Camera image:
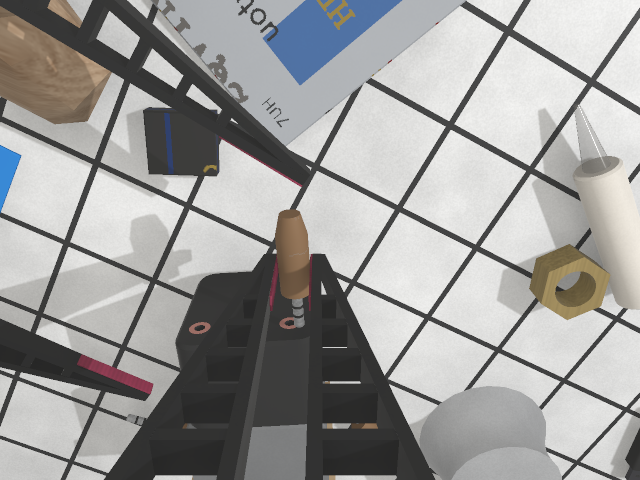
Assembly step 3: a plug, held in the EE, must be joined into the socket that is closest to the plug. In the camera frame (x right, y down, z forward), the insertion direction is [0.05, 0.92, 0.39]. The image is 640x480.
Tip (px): (299, 325)
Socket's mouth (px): (290, 323)
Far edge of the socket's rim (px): (289, 320)
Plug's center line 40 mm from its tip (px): (289, 218)
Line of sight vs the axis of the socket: 58°
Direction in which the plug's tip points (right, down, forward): [0.06, 0.89, 0.46]
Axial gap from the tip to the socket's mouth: 2.1 mm
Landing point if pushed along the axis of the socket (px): (299, 330)
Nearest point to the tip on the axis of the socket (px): (289, 317)
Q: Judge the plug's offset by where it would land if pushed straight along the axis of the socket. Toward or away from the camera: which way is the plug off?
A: Toward the camera
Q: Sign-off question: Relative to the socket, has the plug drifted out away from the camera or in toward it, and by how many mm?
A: In toward the camera, 5.6 mm
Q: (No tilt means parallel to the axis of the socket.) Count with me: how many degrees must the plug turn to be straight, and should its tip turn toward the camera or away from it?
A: 4 degrees, toward the camera.
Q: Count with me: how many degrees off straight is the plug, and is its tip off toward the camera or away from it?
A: 4 degrees, away from the camera.
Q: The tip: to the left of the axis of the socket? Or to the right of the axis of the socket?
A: Right
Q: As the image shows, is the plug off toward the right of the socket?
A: Yes
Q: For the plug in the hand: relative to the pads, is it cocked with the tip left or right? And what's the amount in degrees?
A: Right, 3°
